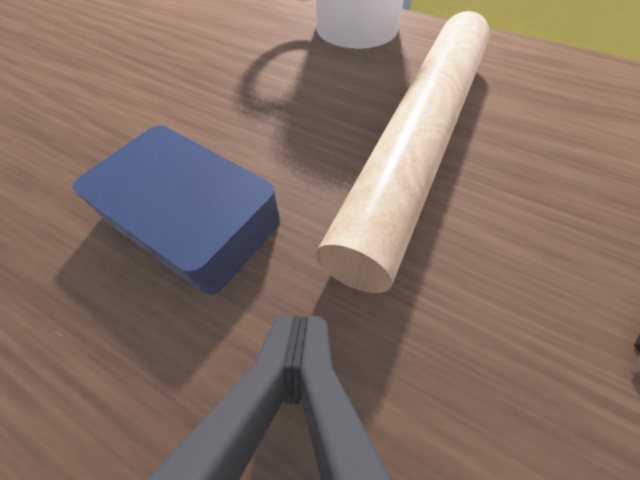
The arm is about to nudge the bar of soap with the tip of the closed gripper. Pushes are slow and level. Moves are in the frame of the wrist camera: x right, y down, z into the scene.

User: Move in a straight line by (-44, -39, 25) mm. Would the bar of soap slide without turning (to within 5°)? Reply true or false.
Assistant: true
